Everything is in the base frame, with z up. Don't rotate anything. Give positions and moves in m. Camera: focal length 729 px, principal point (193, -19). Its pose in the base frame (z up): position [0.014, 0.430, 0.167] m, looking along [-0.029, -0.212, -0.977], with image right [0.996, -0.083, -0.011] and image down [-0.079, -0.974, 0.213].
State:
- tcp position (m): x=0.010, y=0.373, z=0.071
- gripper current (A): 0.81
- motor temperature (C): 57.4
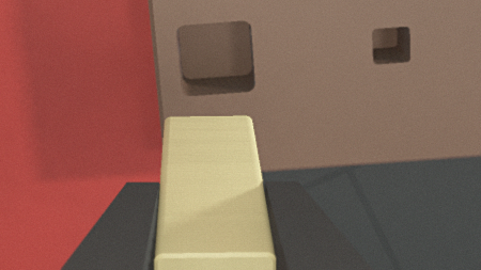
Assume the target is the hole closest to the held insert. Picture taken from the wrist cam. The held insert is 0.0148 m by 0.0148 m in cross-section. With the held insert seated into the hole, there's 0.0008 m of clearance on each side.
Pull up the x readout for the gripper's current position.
0.010

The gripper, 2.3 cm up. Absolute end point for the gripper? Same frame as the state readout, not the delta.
x=0.010, y=0.373, z=0.094

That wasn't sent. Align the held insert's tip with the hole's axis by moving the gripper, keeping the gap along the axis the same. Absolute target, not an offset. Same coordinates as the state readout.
x=0.012, y=0.378, z=0.071
